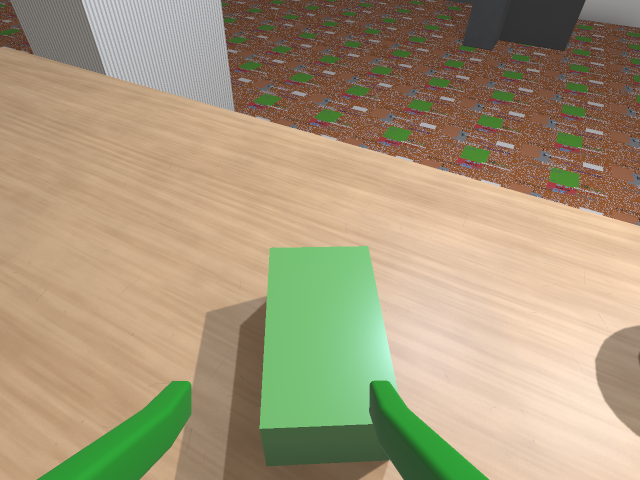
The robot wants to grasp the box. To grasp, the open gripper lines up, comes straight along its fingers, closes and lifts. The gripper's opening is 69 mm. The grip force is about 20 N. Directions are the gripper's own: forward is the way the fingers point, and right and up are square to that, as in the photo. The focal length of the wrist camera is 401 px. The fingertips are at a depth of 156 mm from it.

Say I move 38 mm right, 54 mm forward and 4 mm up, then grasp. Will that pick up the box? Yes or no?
No

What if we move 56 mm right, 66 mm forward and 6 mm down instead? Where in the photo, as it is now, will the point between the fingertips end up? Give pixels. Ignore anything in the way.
[389, 357]

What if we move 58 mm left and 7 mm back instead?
[121, 408]

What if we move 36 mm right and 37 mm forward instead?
[361, 365]

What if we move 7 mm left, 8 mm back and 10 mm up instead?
[260, 381]
